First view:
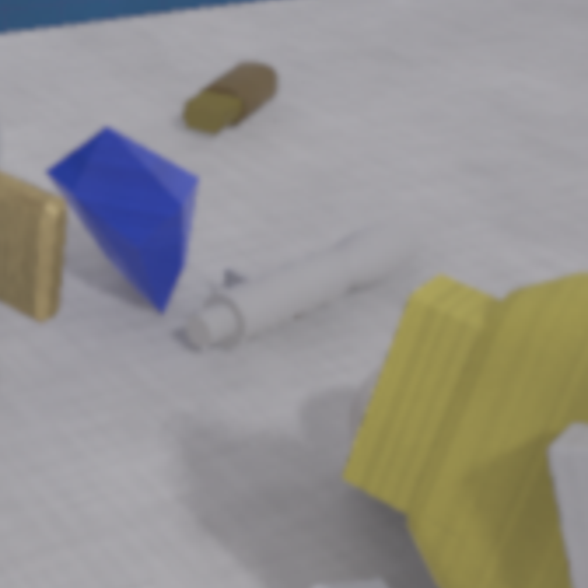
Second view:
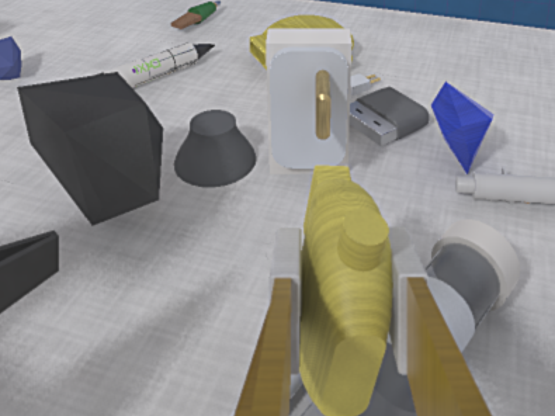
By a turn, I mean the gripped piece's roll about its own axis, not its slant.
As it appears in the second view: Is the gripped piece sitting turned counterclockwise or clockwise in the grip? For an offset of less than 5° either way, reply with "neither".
Clockwise

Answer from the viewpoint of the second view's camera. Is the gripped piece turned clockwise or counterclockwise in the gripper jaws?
Clockwise

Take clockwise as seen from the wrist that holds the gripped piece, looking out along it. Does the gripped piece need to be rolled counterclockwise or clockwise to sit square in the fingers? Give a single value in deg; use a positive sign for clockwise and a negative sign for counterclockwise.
-8.2
